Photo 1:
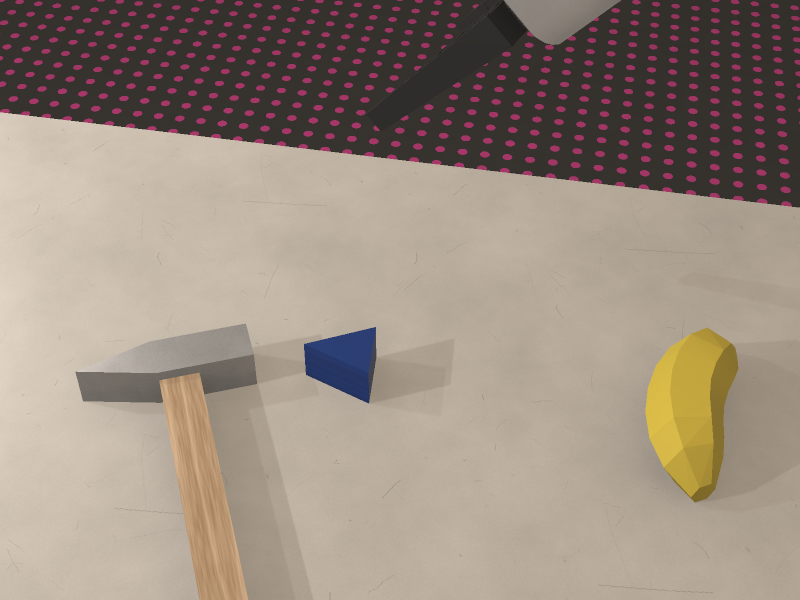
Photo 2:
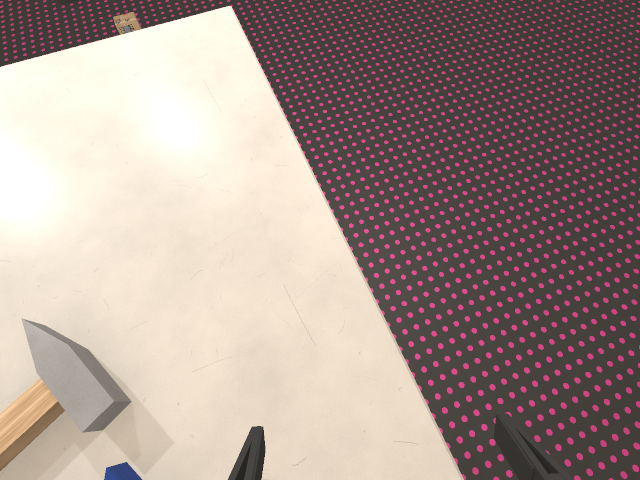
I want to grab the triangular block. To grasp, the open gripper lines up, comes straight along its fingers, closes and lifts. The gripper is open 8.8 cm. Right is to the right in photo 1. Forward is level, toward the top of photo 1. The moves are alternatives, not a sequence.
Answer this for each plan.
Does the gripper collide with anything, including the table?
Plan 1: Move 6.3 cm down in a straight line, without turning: No.
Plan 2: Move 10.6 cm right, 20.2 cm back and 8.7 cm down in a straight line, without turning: Yes.
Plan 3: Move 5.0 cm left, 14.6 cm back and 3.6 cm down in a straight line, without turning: No.
